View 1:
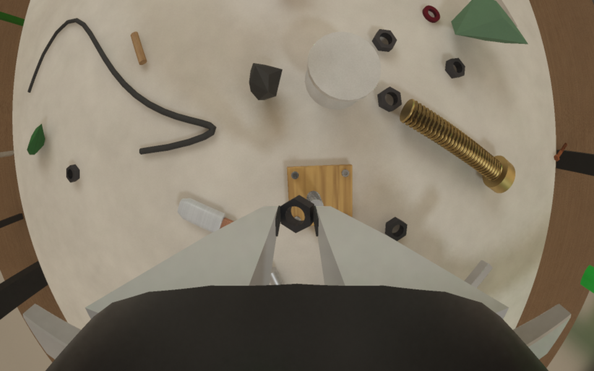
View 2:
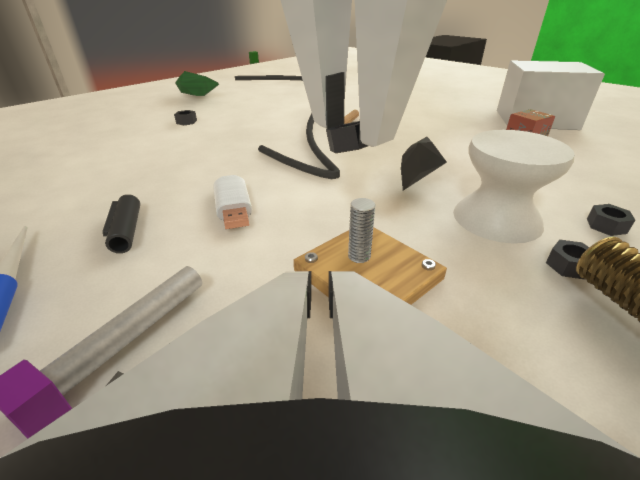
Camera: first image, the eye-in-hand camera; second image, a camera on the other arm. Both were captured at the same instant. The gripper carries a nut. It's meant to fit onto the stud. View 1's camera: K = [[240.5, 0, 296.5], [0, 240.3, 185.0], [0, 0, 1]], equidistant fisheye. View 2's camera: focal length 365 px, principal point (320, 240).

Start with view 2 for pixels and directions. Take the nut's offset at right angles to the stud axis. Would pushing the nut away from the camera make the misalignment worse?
Yes
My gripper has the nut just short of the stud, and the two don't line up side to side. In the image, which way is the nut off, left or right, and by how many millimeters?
Left, 5.2 mm
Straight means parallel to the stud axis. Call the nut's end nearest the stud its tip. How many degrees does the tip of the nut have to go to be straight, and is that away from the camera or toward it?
13°, away from the camera
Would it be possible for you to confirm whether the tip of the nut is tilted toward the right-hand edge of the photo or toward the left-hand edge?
It is tilted toward the right-hand edge.
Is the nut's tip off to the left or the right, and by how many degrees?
The right, 14°
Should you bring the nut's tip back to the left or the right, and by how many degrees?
The left, 14°
